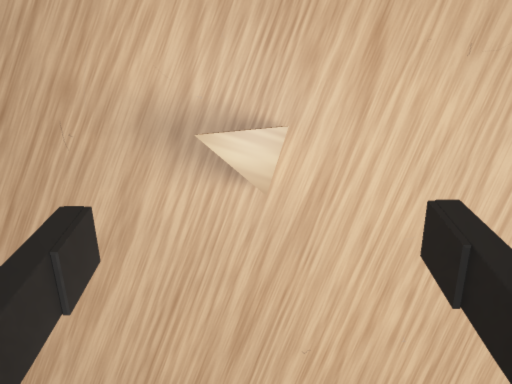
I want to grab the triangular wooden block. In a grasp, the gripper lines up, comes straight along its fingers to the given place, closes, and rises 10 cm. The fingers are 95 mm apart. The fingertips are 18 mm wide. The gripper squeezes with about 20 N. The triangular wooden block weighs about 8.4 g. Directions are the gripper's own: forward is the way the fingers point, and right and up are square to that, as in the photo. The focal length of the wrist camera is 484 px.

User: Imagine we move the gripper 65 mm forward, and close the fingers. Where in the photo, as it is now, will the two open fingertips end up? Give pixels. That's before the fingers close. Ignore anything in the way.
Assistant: (144, 160) and (373, 156)

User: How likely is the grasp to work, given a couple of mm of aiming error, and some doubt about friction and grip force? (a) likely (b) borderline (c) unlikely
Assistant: c

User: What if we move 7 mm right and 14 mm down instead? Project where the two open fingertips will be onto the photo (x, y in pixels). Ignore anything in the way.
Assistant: (125, 274) and (439, 269)

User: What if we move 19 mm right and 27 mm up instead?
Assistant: (151, 144) and (505, 138)

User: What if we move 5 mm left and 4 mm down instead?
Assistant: (82, 247) and (404, 242)

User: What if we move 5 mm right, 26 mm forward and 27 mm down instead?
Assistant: (144, 264) and (406, 260)
